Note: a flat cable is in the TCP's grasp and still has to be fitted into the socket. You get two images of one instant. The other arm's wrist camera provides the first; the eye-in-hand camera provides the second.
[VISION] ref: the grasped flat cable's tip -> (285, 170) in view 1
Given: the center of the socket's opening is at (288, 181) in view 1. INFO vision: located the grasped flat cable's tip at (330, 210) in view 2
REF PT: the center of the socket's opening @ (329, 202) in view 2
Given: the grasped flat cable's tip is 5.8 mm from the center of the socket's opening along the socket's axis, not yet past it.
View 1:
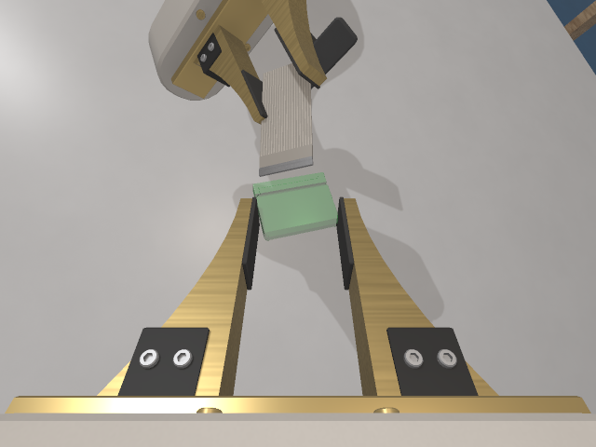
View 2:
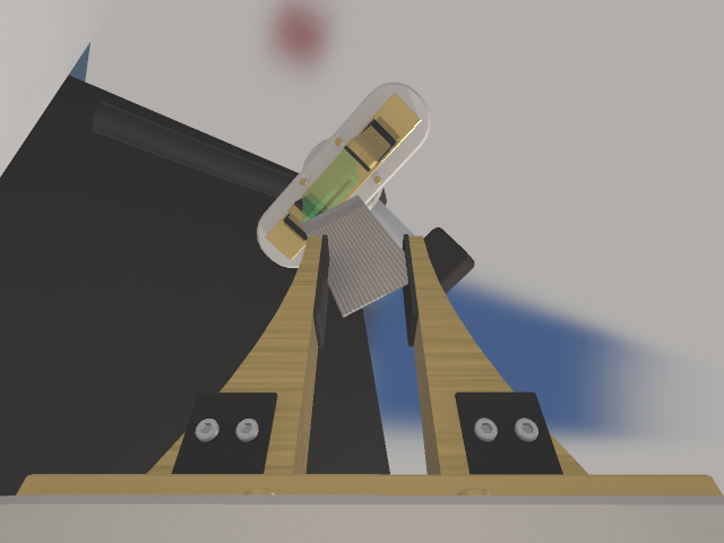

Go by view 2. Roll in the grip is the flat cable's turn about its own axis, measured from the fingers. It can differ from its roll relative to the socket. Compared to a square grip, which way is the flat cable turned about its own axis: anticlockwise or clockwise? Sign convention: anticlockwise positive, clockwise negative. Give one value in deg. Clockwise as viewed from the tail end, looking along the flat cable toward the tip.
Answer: 20

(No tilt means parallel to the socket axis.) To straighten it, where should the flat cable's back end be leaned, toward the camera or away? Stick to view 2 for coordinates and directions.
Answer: It should be leaned away from the camera.

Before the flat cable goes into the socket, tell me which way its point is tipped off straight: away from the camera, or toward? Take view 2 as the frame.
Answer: Away

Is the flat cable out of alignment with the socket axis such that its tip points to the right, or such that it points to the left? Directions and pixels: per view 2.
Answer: left

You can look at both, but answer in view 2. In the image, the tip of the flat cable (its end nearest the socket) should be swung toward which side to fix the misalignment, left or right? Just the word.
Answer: right

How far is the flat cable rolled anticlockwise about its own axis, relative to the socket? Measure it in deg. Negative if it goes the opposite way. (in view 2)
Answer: -29
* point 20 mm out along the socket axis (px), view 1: (277, 145)
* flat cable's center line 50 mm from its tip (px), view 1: (285, 81)
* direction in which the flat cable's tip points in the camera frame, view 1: [0.01, 0.94, -0.34]
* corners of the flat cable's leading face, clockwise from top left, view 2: (301, 223), (357, 194), (358, 197), (302, 225)
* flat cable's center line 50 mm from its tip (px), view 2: (371, 277)
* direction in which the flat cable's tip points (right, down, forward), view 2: [-0.32, -0.54, 0.78]
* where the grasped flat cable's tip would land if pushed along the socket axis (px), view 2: (329, 202)
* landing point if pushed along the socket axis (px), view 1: (288, 181)

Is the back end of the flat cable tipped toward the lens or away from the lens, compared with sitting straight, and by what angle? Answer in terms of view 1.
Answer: Toward the lens, 2°

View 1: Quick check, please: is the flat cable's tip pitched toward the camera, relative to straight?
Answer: No
